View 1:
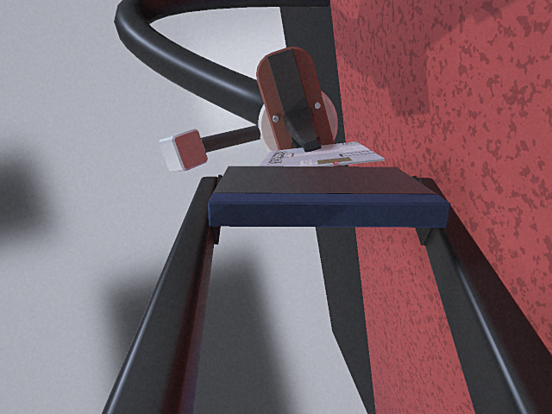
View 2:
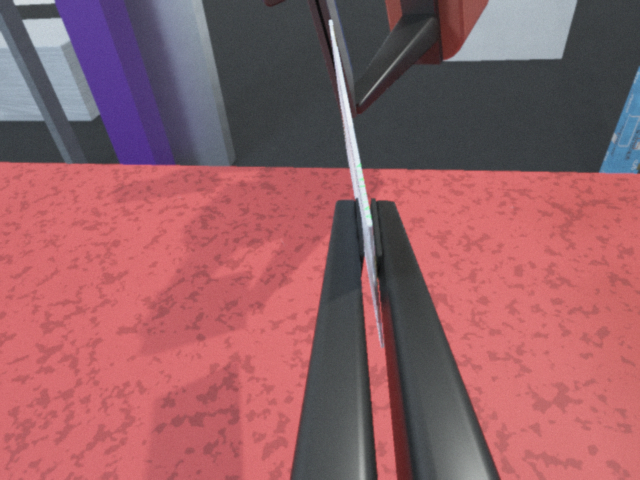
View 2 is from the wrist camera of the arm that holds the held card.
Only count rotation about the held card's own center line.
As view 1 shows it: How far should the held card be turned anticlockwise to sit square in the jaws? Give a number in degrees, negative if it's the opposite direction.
10.0
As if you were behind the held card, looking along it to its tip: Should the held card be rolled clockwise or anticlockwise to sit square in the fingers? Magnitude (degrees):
Clockwise, 10.0°
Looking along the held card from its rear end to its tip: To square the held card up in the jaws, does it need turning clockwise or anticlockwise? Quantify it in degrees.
Clockwise, 10.0°
